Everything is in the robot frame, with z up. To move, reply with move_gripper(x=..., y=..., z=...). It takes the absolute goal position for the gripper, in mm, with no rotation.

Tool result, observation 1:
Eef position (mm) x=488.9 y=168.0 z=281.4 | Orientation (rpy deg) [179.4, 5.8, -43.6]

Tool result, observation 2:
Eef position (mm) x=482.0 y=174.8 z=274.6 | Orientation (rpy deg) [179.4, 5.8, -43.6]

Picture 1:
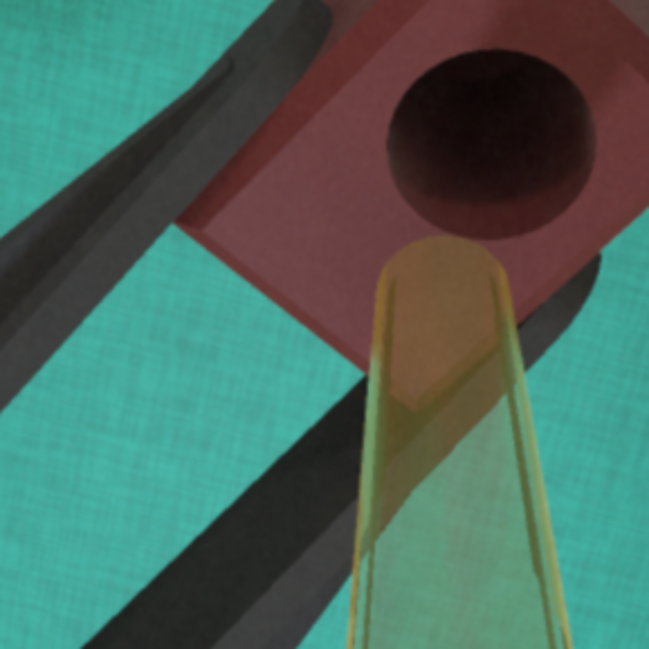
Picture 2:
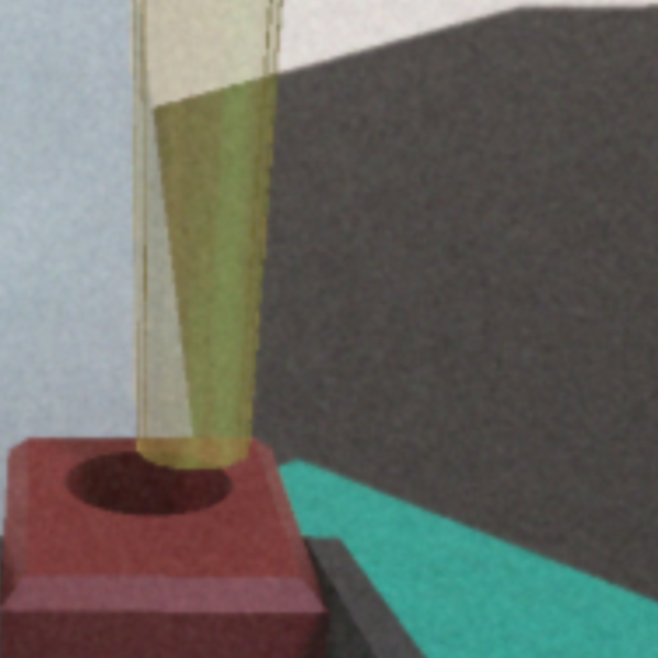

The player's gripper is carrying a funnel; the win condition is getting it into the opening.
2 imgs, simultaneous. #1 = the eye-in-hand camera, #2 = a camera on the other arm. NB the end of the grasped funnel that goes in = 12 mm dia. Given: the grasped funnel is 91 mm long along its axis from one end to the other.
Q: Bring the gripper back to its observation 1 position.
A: move_gripper(x=488.9, y=168.0, z=281.4)

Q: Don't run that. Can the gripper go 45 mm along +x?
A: move_gripper(x=527.0, y=174.8, z=274.6)
